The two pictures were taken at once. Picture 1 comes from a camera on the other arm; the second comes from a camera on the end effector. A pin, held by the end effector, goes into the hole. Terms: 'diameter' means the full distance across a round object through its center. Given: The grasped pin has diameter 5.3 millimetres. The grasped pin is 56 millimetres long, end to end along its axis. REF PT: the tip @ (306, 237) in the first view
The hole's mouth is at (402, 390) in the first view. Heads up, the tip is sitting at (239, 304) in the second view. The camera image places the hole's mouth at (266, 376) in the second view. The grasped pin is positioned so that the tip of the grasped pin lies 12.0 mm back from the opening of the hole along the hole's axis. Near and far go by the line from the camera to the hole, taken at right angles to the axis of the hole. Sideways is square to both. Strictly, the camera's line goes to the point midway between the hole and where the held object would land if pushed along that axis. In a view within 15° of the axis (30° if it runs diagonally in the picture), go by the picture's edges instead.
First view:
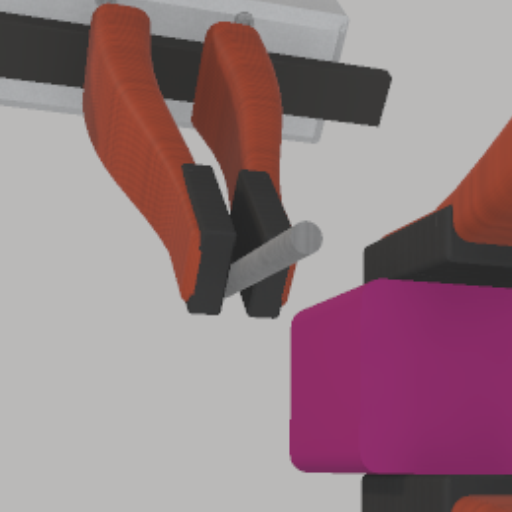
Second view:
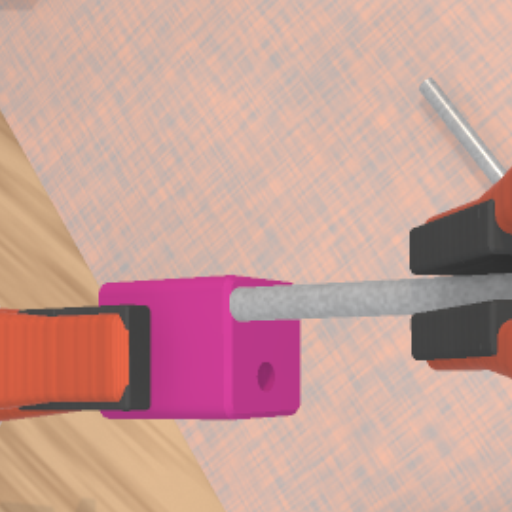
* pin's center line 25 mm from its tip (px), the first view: (263, 262)
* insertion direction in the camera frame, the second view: [-0.90, 0.02, 0.43]
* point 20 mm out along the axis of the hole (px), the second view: (362, 375)

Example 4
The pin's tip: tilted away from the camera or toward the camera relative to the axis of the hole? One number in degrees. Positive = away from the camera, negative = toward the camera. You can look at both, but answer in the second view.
1

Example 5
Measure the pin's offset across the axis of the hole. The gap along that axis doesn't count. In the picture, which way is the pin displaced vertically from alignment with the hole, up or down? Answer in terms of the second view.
Up

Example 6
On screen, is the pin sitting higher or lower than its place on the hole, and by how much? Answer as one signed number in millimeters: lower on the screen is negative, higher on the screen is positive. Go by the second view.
+12 mm
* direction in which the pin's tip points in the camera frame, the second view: [-0.89, 0.02, 0.45]
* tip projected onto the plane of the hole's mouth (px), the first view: (332, 222)
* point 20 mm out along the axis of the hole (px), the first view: (355, 397)
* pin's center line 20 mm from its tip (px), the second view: (349, 299)

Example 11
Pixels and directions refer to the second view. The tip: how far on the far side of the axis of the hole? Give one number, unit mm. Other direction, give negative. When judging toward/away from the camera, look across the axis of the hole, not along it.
-24
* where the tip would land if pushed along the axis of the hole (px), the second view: (178, 307)

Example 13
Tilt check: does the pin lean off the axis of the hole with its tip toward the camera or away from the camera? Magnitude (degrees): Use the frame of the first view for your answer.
1° toward

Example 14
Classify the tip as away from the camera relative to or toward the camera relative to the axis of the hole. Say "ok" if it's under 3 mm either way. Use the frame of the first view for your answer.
ok

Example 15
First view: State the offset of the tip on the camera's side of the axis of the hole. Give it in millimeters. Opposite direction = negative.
2
